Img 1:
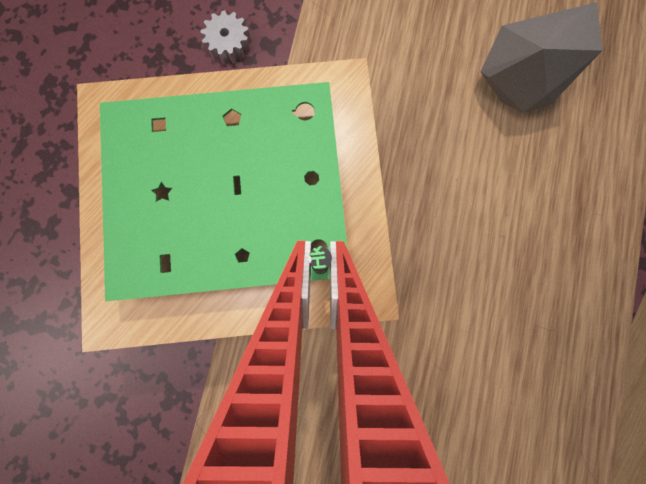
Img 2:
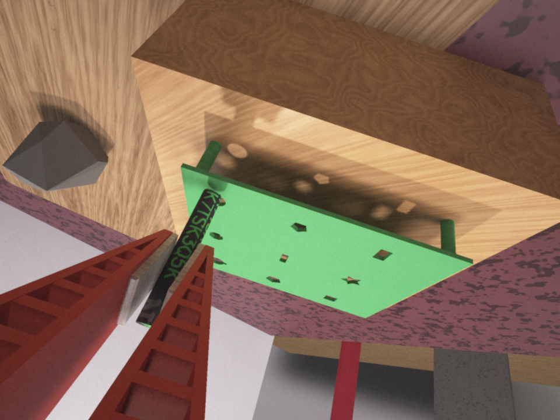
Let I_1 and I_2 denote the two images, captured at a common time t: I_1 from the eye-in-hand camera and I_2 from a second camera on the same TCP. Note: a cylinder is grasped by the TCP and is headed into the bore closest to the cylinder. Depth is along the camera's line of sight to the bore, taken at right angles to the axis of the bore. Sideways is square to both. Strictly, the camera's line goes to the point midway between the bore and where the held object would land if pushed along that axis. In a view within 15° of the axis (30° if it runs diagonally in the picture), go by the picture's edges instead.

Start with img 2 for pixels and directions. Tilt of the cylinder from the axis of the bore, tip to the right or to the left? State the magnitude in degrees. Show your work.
Tip at (212, 194)
30 mm back along its center line: (175, 269)
If it were straight, that would be at (175, 269)
The difference has a component of 0.2 px to the left
At about 3.28 px/mm, that's 0.2 / 3.28 = 0.1 mm
Its back end leans asin(0.1 / 30) = 0° that way
Answer: 0°

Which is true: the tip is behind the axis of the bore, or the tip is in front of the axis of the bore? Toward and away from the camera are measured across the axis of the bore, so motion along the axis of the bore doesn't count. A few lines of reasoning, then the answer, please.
Tip at (212, 194), bore at (215, 199)
Gap along the axis ≈ 3.3 mm
Pushed straight in, it lands at (215, 187)
Its miss has a component of 10.9 px toward the viewer
Scale that way ≈ 1.33 px/mm
Offset = 10.9 / 1.33 = 8.2 mm
Answer: In front
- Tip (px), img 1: (320, 266)
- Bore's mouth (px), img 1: (318, 248)
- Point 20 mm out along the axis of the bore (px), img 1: (318, 243)
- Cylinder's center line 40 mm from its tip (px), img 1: (320, 259)
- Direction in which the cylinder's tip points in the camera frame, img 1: [-0.01, 0.12, 0.99]
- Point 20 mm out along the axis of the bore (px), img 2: (194, 243)
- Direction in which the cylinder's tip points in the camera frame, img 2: [0.27, -0.80, 0.53]
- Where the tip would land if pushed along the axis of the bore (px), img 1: (320, 266)
